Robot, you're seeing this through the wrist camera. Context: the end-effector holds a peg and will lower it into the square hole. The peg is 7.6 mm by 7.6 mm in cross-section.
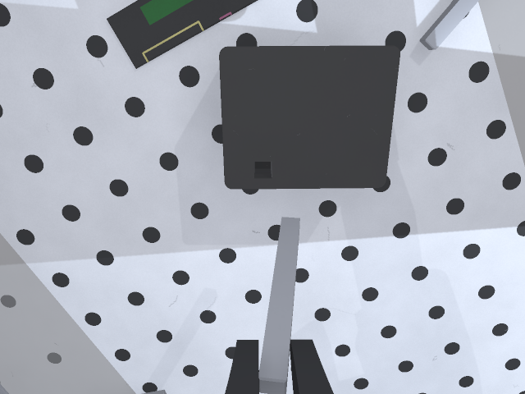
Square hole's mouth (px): (263,170)
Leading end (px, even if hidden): (290,223)
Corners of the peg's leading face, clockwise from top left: (283,217), (298,218), (298,230), (282,229)
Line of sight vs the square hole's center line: 16 deg
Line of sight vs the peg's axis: 39 deg
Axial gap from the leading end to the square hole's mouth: 20 mm
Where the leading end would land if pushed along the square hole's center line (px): (287,206)
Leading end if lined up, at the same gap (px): (263,184)
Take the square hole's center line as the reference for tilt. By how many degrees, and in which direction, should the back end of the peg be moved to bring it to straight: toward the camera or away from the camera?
14°, toward the camera
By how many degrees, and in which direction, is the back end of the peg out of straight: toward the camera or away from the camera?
14°, away from the camera
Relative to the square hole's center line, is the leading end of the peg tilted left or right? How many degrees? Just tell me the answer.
Right, 10 deg
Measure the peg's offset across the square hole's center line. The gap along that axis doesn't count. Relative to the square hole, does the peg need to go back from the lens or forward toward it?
Forward toward the lens, 19 mm.
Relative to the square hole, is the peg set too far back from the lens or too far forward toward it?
Too far back from the lens, 19 mm.
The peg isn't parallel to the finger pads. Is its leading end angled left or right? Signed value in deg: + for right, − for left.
8
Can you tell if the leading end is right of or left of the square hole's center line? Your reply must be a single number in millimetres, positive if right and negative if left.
9
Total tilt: 17 deg
